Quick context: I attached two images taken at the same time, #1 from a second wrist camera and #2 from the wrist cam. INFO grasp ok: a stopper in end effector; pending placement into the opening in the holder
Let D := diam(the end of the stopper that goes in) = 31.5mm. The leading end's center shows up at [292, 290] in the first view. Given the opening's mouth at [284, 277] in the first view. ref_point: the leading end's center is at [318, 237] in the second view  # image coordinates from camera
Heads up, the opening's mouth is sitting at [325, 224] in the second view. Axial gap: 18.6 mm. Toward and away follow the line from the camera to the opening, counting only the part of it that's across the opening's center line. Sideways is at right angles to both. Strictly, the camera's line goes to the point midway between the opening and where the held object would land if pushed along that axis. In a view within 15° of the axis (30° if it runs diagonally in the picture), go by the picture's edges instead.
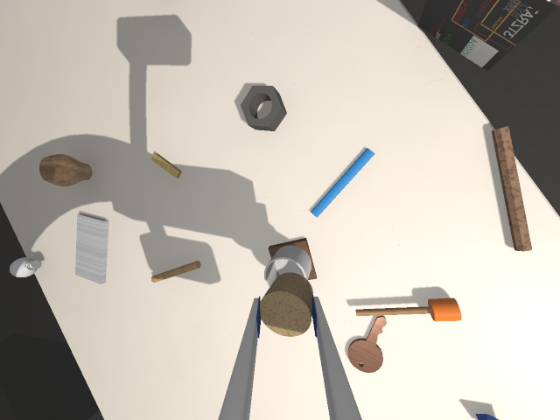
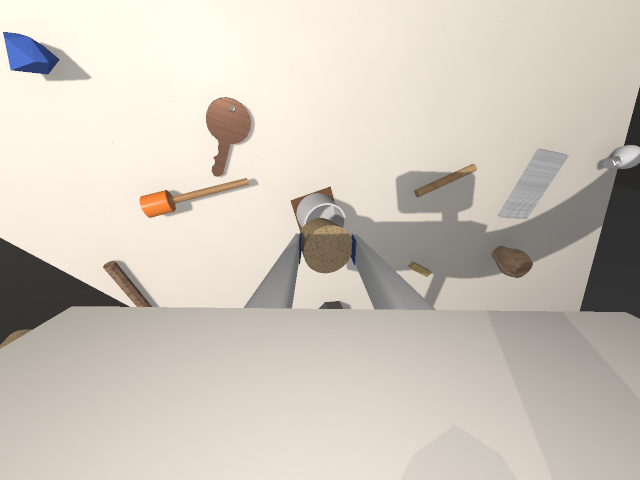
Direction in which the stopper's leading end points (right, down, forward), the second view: [-0.27, -0.35, 0.90]
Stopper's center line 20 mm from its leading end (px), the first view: [286, 309]
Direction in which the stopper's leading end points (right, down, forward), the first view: [0.26, -0.30, 0.92]
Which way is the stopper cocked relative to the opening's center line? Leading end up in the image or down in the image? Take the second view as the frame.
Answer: Down
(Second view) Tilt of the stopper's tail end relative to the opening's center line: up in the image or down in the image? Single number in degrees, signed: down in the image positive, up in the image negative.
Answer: -5
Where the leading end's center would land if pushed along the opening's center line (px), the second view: [312, 226]
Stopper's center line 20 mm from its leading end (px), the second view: [326, 247]
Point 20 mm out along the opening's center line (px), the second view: [333, 234]
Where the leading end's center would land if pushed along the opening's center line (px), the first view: [298, 277]
